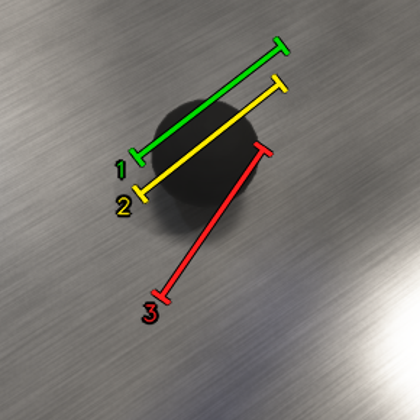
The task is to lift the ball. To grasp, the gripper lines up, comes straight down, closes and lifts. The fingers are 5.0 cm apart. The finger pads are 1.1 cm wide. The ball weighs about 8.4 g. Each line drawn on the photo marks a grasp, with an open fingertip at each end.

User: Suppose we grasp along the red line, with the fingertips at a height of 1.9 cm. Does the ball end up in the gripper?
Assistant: No
